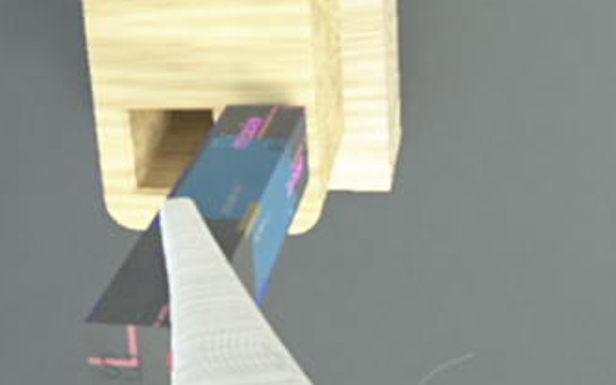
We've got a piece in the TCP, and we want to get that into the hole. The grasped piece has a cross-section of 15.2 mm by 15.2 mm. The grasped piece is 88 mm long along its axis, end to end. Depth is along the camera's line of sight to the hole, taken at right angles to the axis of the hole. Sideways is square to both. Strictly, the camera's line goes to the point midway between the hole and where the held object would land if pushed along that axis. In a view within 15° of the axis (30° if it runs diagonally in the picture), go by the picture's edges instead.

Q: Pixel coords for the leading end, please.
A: (268,142)
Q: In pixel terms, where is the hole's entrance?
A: (172,151)
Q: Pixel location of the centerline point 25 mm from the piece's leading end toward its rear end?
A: (242,192)
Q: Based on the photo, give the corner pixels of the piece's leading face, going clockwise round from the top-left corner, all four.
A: (226,104), (306,105), (310,180), (232,178)
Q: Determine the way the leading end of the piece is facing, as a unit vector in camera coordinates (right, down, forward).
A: [0.32, -0.31, 0.90]
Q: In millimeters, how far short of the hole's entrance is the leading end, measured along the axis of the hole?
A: 3 mm
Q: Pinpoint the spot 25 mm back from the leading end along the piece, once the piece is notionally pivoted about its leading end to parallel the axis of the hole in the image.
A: (244,195)
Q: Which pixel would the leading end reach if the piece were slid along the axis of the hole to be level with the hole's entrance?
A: (271,135)
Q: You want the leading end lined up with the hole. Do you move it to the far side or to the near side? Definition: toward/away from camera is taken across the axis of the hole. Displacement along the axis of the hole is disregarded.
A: far side
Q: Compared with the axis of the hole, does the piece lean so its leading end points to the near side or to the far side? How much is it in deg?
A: 0 deg
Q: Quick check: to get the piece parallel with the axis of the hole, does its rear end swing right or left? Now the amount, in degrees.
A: right, 1 deg
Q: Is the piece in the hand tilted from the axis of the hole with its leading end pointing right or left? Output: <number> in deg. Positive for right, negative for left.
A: 1
